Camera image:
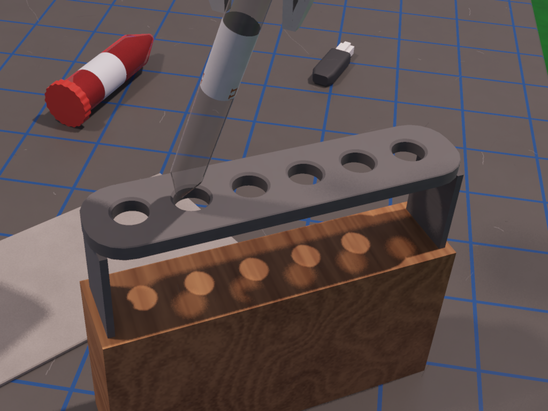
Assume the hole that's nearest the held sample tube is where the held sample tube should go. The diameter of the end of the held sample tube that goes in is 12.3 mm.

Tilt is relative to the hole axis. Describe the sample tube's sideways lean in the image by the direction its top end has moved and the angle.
Right, 15°
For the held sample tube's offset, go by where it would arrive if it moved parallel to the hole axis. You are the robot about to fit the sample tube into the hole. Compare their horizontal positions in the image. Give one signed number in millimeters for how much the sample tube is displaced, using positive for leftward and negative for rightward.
+5 mm
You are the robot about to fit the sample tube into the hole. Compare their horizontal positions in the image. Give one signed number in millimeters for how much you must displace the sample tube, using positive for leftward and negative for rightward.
-5 mm
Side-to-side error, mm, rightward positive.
-5 mm
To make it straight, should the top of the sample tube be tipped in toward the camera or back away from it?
It should be tipped 7 degrees back away from the camera.
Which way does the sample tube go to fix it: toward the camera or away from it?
Away from the camera, 2 mm.
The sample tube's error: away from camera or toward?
Toward the camera.
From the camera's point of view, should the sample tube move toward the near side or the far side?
Toward the far side.
